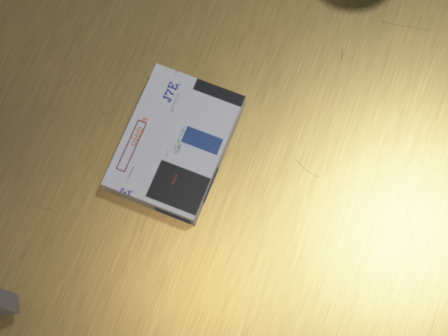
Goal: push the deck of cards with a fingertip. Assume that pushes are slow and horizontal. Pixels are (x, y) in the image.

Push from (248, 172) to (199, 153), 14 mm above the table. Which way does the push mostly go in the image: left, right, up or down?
left

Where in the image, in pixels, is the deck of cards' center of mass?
(175, 143)

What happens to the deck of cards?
It slides along with almost no turn.
